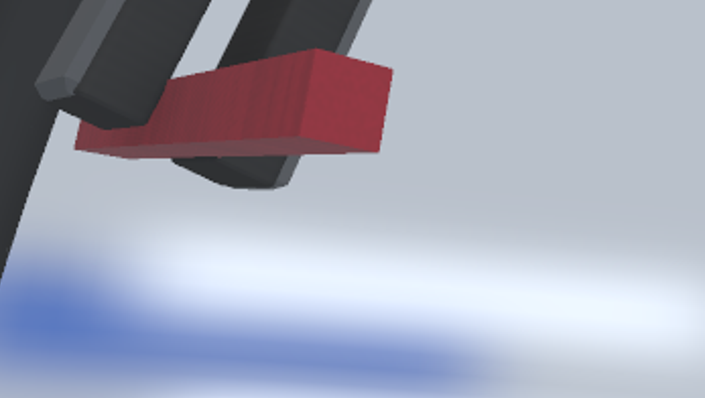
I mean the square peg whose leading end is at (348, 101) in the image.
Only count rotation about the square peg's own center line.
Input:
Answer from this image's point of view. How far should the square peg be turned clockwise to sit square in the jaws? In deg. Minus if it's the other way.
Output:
+15
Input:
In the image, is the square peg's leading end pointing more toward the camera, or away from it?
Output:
Toward
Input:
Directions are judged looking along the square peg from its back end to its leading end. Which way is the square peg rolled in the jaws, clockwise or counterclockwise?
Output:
Clockwise
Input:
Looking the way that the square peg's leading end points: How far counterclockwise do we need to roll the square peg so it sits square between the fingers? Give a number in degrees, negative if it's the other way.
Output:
+15
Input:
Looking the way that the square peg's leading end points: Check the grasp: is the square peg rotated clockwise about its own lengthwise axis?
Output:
Yes
